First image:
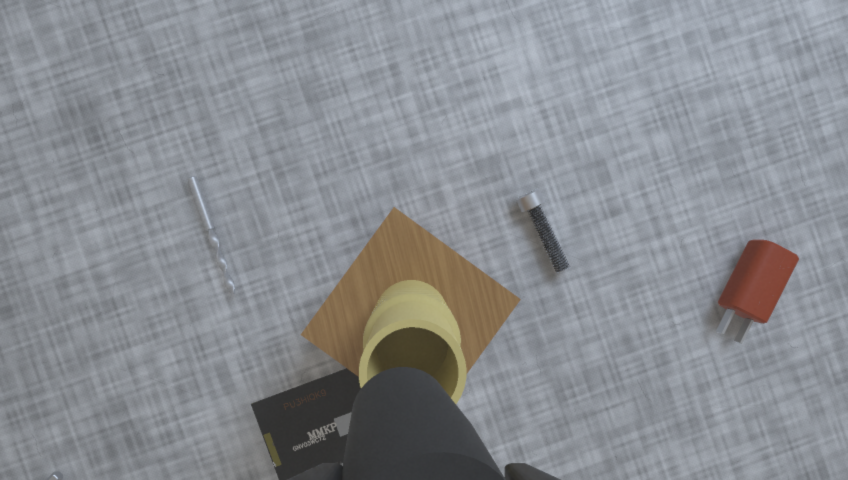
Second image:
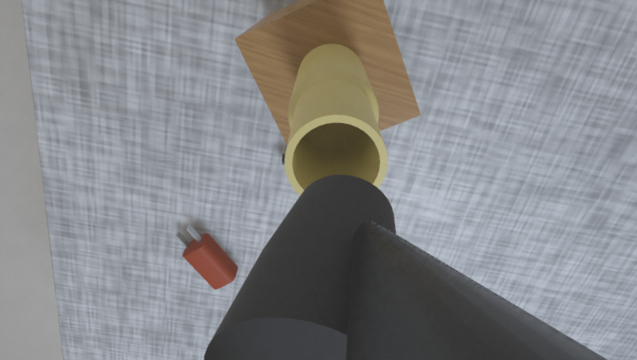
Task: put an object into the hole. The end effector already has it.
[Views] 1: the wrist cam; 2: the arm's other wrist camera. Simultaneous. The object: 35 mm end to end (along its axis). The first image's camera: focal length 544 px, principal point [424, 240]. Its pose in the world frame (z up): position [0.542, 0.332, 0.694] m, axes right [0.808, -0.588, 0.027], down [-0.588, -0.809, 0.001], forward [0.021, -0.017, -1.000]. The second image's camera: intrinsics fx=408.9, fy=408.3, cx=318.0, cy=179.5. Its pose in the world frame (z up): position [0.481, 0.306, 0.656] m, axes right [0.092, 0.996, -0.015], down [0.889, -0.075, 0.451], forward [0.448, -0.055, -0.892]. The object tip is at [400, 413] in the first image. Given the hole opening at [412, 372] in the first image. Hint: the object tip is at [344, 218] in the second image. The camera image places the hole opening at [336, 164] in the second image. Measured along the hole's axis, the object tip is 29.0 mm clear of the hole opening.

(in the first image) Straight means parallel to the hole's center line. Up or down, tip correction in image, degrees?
Down 8°

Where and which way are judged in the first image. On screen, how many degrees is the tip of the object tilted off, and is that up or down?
8°, up

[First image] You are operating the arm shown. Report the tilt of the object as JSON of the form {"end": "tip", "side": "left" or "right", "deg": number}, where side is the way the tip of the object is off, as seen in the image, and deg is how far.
{"end": "tip", "side": "left", "deg": 7}

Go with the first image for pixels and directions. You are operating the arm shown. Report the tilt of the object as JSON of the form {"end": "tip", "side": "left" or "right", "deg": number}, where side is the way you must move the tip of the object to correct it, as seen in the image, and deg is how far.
{"end": "tip", "side": "right", "deg": 7}
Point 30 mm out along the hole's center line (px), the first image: [413, 412]
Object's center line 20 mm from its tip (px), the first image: [415, 473]
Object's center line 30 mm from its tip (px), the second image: [309, 354]
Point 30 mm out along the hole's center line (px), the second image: [339, 231]
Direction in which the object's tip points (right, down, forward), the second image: [0.20, -0.48, 0.85]
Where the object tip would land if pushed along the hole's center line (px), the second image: [339, 155]
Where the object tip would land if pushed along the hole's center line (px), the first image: [402, 375]
